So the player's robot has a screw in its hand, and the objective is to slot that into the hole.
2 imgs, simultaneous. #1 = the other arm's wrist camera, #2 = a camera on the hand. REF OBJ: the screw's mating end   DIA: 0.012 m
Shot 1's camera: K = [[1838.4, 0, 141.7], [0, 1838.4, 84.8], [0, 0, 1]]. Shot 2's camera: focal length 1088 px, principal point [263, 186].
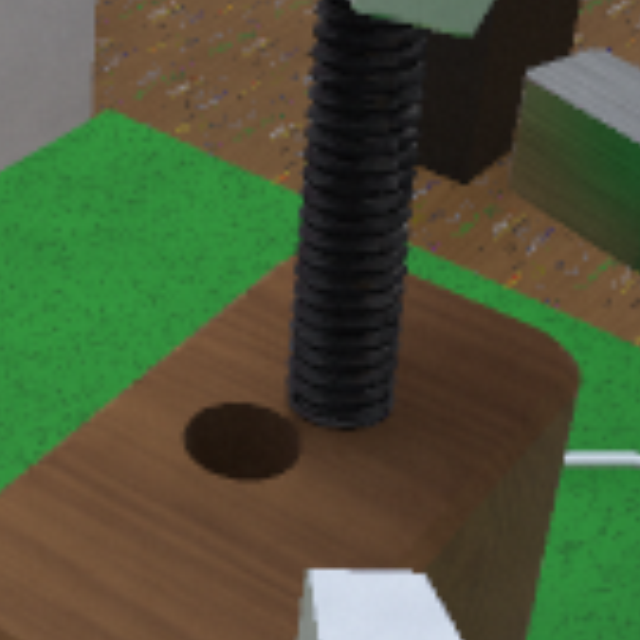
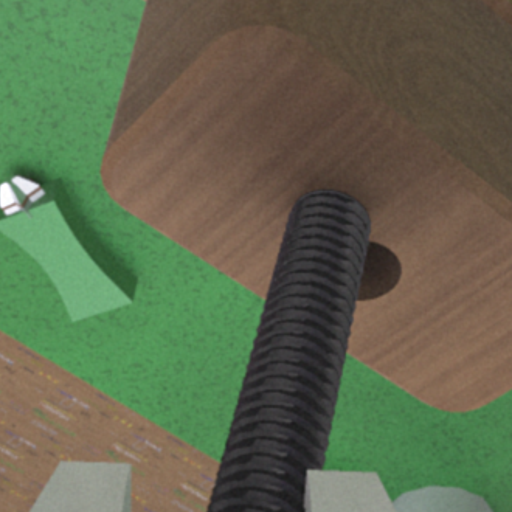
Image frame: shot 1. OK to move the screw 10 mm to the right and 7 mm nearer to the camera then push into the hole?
No. That move goes the wrong way. Tilt the screw's rear end 2° to the right and 8° nearer to the camera, pivoting on its tip. Shift the screw 10 mm to the left and 7 mm nearer to the camera. Then slide it straight in.

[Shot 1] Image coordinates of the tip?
[339, 404]

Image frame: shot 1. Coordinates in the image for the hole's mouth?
[242, 440]

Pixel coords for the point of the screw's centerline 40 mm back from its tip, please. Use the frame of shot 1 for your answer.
[368, 59]

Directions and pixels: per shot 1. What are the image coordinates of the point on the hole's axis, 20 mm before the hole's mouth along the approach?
[257, 286]

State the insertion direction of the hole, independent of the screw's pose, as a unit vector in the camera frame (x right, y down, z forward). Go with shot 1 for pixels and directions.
[-0.05, 0.87, 0.49]

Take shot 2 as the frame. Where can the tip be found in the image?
[330, 218]

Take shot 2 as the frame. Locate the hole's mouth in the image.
[359, 271]

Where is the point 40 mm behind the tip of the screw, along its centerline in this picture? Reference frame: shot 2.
[277, 442]

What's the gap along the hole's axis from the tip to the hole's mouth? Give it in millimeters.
1 mm

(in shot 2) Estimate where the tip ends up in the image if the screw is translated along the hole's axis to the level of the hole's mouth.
[330, 214]

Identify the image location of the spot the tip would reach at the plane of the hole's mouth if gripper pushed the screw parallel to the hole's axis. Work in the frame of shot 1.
[338, 410]
